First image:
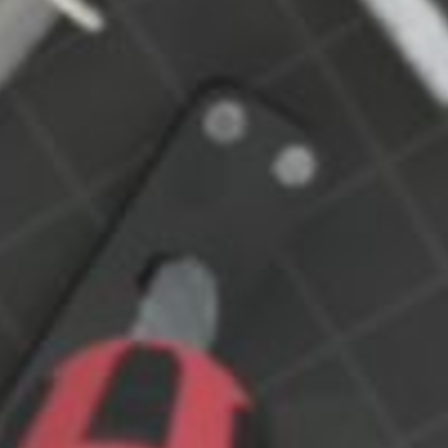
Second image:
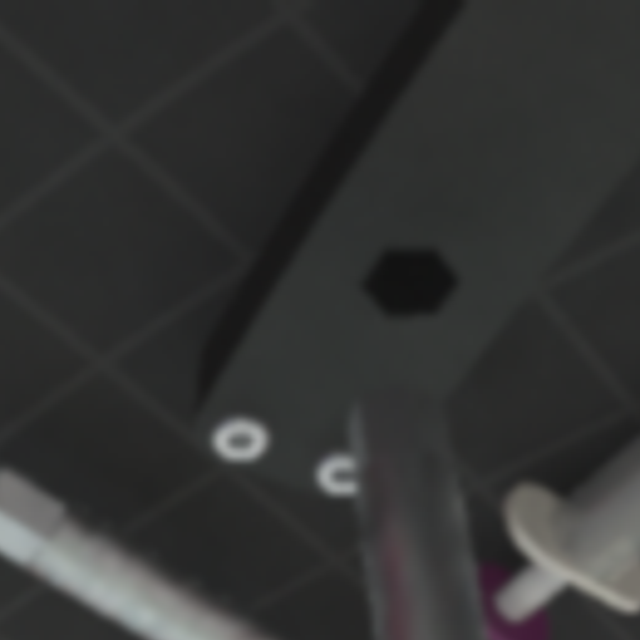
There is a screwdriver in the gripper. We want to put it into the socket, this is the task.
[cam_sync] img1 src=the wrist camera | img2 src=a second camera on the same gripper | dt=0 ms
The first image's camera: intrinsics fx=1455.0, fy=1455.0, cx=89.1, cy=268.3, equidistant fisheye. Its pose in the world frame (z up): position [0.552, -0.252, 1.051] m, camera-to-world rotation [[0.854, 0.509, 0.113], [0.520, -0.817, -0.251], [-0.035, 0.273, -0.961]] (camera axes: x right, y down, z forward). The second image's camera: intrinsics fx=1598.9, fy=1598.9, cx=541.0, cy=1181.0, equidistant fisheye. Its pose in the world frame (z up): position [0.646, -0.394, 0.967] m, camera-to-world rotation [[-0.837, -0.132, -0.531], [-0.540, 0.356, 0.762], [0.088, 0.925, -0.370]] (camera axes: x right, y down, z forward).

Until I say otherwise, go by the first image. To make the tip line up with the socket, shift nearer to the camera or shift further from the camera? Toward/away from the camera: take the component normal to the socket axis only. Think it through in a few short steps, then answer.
The first image: tip at [185, 287], socket at [167, 281]
The second image: tip at [394, 410], socket at [410, 283]
Let g be the gap along the axis, d the offset away from the first image's camera, and s the offset to the right in the first image
s ≈ 2.7 mm
In the first image it looks 1.1 mm out along the axis: 0.28 g + 0.96 d - 0.02 s = 1.1
In the second image it looks 13.0 mm out along the axis: 0.59 g - 0.81 d + 0.06 s = 13.0
Solving: g = 16.7 mm, d = -3.7 mm
Answer: further

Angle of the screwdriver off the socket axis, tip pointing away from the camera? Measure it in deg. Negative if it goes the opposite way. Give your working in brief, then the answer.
Tip at [185, 287]
50 mm back along its center line: [164, 365]
If it were straight, that would be at [197, 408]
The difference has a component of 44.5 px nearer to the camera
At about 7.98 px/mm, that's 44.5 / 7.98 = 5.6 mm
Its tail end leans asin(5.6 / 50) = 6° that way, so its tip points further from the camera
Answer: +6

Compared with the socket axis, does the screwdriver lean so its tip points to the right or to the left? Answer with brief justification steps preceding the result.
Tip at [185, 287]
50 mm back along its center line: [164, 365]
If it were straight, that would be at [197, 408]
The difference has a component of 29.0 px to the left
At about 8.53 px/mm, that's 29.0 / 8.53 = 3.4 mm
Its tail end leans asin(3.4 / 50) = 4° that way, so its tip points to the right
Answer: right

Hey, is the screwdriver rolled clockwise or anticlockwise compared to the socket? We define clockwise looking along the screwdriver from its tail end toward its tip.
anticlockwise
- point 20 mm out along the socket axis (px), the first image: [169, 319]
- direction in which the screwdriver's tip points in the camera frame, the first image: [0.11, -0.17, 0.98]
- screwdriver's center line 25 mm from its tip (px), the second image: [425, 603]
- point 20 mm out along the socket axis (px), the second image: [417, 399]
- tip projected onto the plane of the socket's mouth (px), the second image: [389, 313]
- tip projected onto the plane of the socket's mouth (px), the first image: [182, 258]

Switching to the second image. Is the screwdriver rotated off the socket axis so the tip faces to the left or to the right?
left

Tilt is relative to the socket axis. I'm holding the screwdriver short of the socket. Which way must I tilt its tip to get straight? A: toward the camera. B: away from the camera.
B

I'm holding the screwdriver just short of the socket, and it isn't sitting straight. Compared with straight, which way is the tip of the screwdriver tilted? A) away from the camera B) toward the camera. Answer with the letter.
B

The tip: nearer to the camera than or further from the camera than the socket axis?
further

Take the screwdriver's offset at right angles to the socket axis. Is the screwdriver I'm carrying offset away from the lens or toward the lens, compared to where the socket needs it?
It's offset away from the lens.
